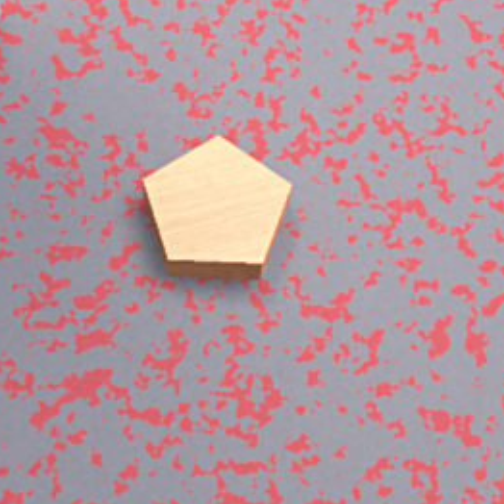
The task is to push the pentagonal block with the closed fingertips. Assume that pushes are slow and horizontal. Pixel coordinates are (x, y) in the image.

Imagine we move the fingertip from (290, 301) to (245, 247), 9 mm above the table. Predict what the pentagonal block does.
It slides along with almost no turn.
